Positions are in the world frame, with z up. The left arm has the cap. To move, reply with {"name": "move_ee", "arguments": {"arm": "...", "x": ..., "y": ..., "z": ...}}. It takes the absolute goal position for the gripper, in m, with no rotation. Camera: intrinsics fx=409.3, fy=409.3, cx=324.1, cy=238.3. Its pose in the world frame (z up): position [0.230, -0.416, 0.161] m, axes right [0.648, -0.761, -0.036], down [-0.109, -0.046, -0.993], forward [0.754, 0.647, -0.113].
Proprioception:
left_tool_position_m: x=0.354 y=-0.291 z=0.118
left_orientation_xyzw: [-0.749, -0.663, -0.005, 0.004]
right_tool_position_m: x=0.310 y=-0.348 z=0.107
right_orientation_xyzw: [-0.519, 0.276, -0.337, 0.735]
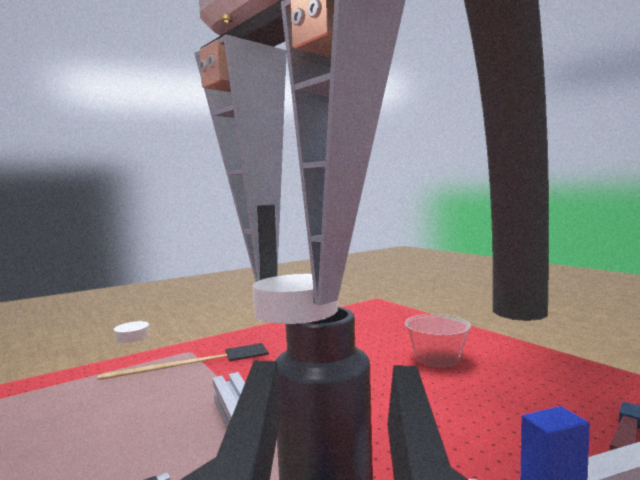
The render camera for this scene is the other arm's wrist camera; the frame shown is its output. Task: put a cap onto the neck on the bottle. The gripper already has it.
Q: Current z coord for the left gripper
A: 0.118 m
